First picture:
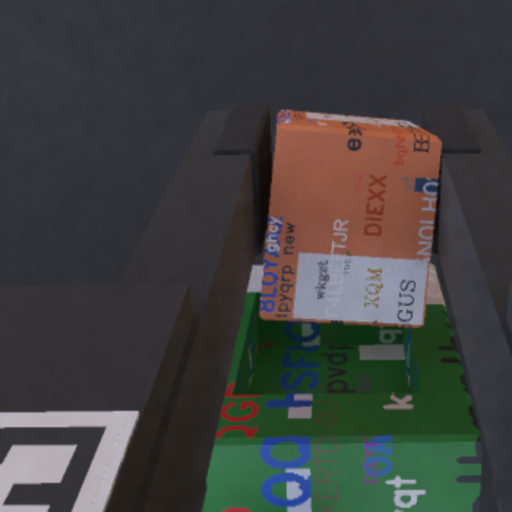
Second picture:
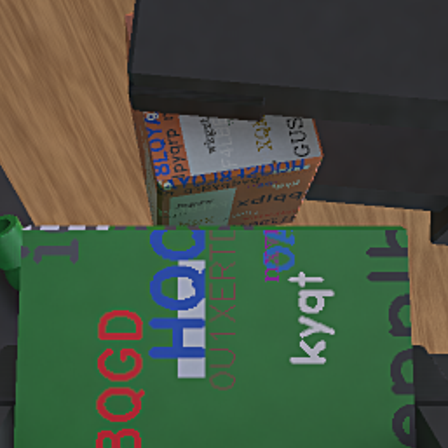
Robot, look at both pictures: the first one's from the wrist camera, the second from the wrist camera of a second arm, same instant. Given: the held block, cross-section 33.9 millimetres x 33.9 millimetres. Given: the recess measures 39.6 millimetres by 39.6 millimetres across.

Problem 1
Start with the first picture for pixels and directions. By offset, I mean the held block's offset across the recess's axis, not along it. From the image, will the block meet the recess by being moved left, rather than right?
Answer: Yes
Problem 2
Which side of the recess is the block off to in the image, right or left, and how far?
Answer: Right, 1.7 mm
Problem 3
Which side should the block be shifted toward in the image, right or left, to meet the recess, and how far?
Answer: Left, 1.7 mm
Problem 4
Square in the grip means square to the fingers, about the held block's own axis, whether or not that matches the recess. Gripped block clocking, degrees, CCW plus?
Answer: +5.2°
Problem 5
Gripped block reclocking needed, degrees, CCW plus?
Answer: -5.2°
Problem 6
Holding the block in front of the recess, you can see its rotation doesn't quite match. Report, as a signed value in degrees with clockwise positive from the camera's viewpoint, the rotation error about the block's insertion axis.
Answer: -4.7 degrees
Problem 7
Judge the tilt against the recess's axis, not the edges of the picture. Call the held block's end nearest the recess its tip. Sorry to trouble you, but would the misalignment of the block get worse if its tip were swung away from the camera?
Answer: No
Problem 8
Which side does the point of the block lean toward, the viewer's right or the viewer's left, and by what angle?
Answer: The viewer's left, 6.1°
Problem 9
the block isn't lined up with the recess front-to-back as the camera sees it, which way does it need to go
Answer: back, away from the camera
